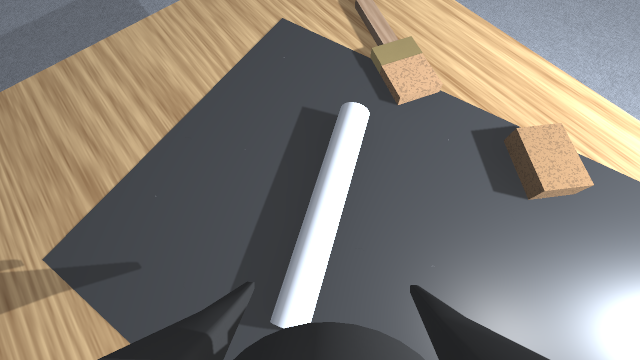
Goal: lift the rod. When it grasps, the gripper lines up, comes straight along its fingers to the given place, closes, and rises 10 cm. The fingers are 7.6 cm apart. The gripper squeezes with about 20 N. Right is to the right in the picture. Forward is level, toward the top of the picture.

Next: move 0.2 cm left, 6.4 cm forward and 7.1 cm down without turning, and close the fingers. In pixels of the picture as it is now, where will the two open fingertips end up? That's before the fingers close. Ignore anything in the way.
(280, 205) and (375, 206)

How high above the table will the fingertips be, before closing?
2.9 cm

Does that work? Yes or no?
No

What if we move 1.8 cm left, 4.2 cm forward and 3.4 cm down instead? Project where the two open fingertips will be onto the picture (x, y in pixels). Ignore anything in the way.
(245, 221) and (361, 222)

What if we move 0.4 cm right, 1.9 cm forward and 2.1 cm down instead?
(273, 253) and (404, 255)

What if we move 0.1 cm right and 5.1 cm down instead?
(275, 289) and (392, 292)

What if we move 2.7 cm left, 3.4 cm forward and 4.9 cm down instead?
(236, 238) and (346, 239)

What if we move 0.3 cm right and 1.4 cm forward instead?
(262, 256) and (412, 258)

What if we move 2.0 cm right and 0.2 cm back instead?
(293, 290) and (451, 293)

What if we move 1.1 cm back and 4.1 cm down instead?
(269, 308) and (395, 311)

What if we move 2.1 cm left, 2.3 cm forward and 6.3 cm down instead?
(249, 256) and (354, 258)
